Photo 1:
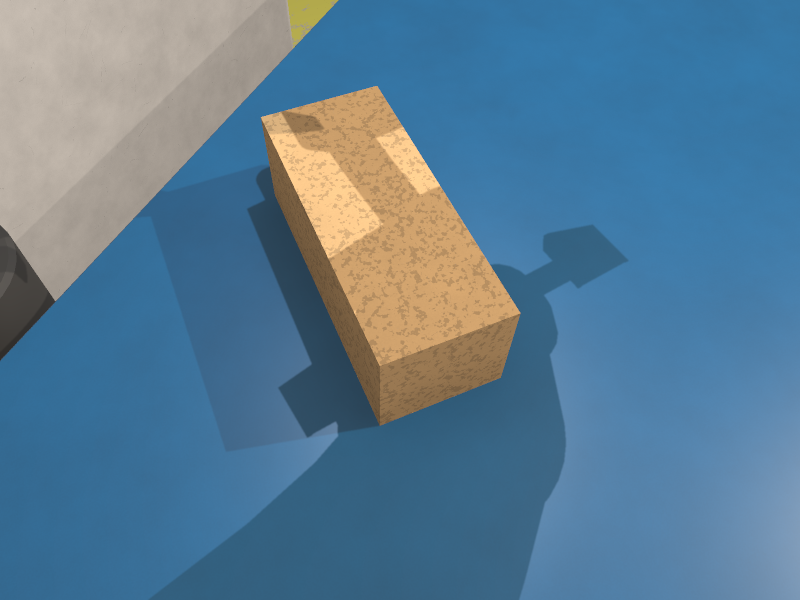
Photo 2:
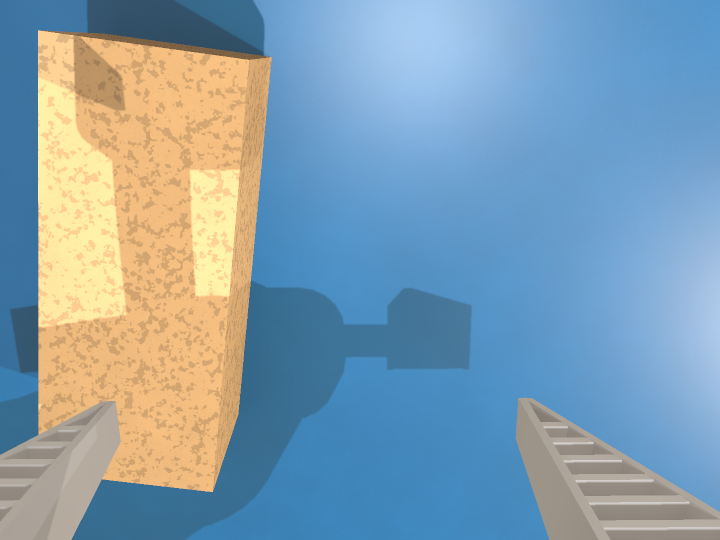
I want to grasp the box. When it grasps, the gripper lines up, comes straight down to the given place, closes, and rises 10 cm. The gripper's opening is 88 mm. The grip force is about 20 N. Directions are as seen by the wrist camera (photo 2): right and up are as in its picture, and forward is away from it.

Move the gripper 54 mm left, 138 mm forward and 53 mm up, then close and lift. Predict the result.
A finger hits the box on the way in.

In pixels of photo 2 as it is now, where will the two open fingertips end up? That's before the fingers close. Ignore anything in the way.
[101, 221] and [313, 220]

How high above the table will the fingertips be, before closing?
25 mm
